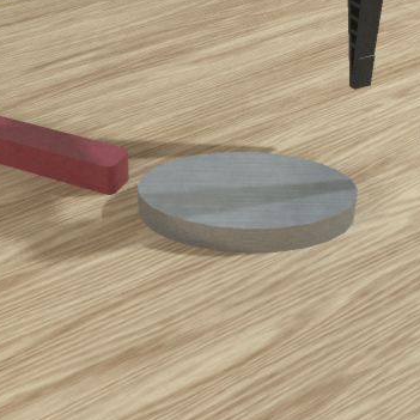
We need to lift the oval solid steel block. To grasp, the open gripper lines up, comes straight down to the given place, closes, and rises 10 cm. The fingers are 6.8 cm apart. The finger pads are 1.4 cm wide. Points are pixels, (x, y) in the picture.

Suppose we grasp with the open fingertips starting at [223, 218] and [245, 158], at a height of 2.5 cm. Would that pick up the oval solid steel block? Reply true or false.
false
